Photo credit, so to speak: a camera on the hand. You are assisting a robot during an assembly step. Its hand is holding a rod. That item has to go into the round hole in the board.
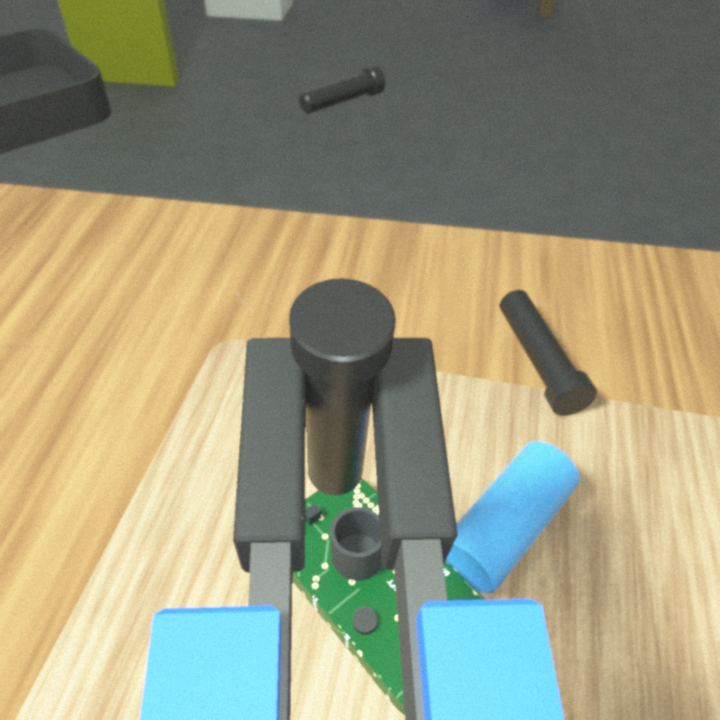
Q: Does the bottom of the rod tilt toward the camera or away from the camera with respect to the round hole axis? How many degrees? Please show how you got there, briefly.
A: Bottom at (335, 472)
50 mm back along its center line: (341, 336)
If it were straight, that would be at (328, 304)
The difference has a component of 29.3 px toward the camera
At about 4.12 px/mm, that's 29.3 / 4.12 = 7.1 mm
Its tail end leans asin(7.1 / 50) = 8° that way, so its bottom points away from the camera
Final answer: Away, 8°

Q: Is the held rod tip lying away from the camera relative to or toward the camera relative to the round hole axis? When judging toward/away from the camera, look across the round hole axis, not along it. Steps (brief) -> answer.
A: Bottom at (335, 472), round hole at (358, 531)
Gap along the axis ≈ 37.2 mm
Pushed straight in, it lands at (338, 551)
Its miss has a component of 19.7 px toward the camera
Scale that way ≈ 3.39 px/mm
Offset = 19.7 / 3.39 = 5.8 mm
Final answer: Toward

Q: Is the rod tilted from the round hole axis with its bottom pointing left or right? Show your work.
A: Bottom at (335, 472)
50 mm back along its center line: (341, 336)
If it were straight, that would be at (328, 304)
The difference has a component of 13.1 px right
At about 6.04 px/mm, that's 13.1 / 6.04 = 2.2 mm
Its tail end leans asin(2.2 / 50) = 3° that way, so its bottom points left
Final answer: Left

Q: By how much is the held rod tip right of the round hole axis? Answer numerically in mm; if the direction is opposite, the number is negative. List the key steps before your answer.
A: Bottom at (335, 472), round hole at (358, 531)
Gap along the axis ≈ 37.2 mm
Pushed straight in, it lands at (338, 551)
Its miss has a component of 20.0 px left
Scale that way ≈ 3.72 px/mm
Offset = 20.0 / 3.72 = 5.4 mm
Final answer: -5.4
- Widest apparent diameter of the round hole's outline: 47 px
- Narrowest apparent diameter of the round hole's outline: 42 px
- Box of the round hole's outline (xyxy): [334, 510, 381, 552]
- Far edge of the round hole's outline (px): (357, 510)
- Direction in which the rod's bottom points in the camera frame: [-0.04, 0.57, 0.82]
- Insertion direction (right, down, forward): [0.00, 0.68, 0.73]
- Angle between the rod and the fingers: 90°
